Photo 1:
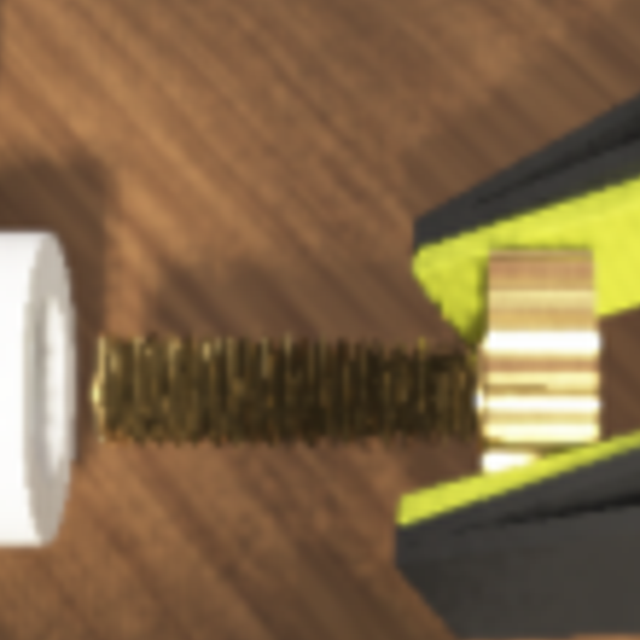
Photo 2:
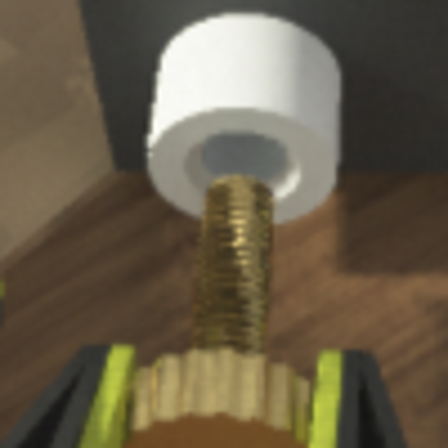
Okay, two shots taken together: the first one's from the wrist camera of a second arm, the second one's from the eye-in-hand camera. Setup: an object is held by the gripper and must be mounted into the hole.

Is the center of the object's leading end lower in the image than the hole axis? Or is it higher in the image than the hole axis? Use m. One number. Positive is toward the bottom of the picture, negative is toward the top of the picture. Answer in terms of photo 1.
0.0000
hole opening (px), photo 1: (48, 389)
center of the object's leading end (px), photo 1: (103, 389)
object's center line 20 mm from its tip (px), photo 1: (398, 393)
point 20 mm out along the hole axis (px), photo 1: (342, 393)
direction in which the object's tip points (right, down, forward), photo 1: [-0.99, -0.02, 0.13]
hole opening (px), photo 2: (242, 169)
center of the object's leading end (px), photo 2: (240, 196)
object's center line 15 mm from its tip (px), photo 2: (230, 310)
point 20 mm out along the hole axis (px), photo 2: (230, 320)
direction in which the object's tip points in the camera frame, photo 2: [-0.02, -0.80, 0.59]
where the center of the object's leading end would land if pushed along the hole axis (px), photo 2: (242, 169)
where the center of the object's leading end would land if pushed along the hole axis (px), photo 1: (48, 389)
